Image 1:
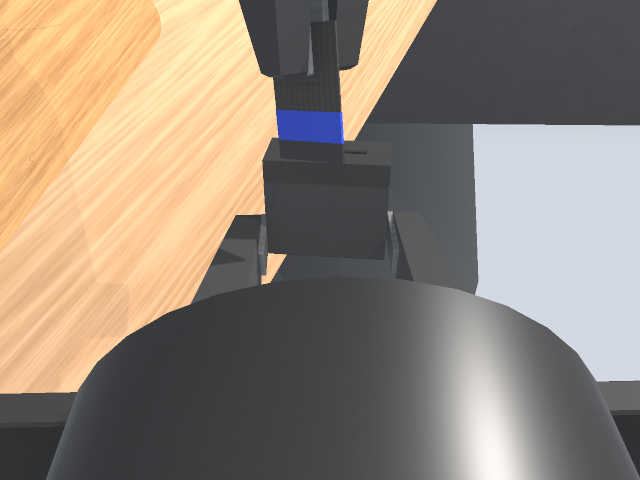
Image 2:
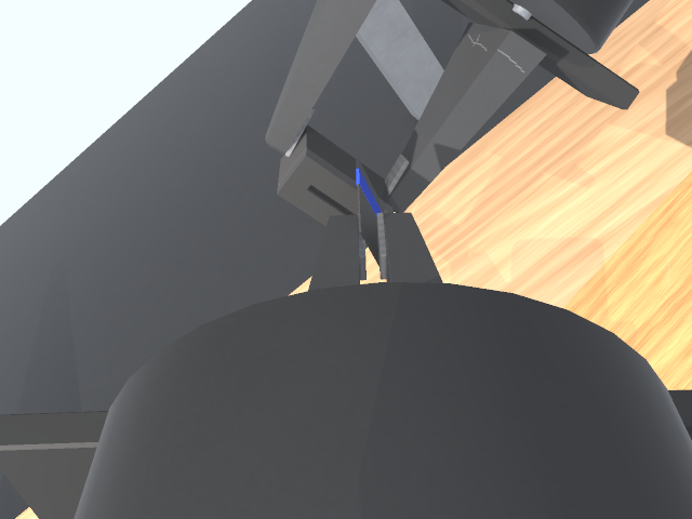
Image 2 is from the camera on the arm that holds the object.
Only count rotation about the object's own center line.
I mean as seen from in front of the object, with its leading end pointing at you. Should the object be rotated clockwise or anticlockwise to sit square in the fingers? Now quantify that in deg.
21.4° anticlockwise
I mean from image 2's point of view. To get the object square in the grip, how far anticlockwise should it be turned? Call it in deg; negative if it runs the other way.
-21.4
